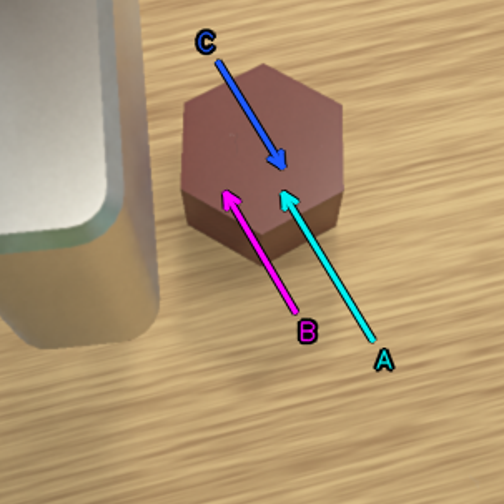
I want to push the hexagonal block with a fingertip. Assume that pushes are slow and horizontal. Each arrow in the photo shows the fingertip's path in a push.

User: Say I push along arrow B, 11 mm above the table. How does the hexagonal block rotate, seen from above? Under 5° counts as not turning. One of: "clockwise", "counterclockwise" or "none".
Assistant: clockwise

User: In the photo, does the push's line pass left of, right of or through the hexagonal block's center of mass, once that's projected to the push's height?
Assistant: Left of it

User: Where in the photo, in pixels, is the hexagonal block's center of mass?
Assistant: [262, 166]

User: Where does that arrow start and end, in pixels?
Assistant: From [295, 311] to [225, 193]
